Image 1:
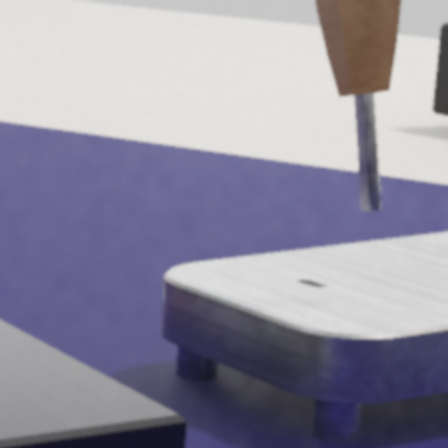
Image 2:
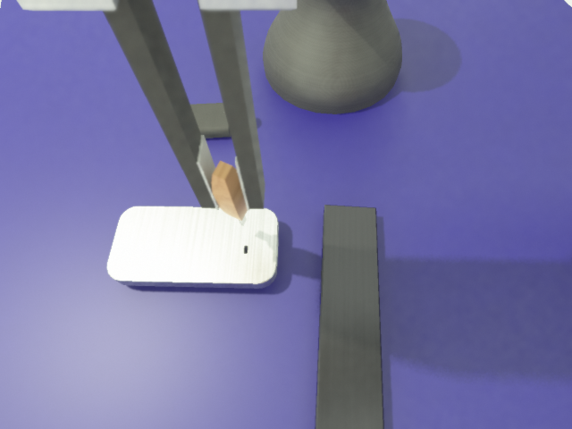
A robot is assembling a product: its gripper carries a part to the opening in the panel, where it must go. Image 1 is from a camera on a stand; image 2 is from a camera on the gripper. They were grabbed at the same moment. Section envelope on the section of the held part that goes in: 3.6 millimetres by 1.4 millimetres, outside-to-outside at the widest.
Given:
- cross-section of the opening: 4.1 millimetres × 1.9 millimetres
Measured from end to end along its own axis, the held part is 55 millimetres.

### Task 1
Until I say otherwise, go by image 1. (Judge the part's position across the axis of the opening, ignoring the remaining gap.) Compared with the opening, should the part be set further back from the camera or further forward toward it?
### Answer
Further back
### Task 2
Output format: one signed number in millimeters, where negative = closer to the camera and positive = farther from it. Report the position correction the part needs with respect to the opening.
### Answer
6
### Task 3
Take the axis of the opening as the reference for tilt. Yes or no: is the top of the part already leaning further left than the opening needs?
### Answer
yes
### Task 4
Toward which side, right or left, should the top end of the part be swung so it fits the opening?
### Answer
right
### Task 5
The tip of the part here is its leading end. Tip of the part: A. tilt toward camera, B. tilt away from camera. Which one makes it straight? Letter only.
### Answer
B
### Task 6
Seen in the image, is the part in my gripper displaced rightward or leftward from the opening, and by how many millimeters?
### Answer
Rightward, 6 mm
